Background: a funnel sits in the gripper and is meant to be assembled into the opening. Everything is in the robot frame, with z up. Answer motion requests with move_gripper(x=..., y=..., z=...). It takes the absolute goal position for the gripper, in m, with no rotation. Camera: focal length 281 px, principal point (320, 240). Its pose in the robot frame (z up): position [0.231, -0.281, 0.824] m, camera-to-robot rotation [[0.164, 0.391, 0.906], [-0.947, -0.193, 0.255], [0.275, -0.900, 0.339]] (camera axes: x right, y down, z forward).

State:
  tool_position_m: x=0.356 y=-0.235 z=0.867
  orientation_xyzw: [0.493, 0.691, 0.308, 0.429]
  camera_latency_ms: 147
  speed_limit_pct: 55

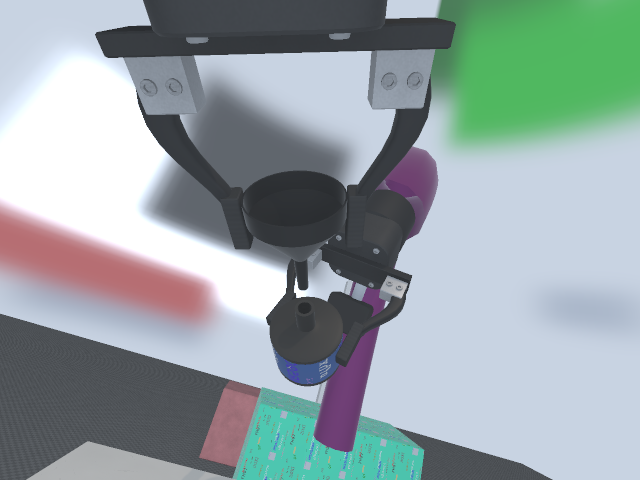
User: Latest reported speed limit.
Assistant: 55%
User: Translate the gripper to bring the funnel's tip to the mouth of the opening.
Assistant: move_gripper(x=0.374, y=-0.235, z=0.857)
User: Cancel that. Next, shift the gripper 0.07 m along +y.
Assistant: move_gripper(x=0.356, y=-0.165, z=0.867)
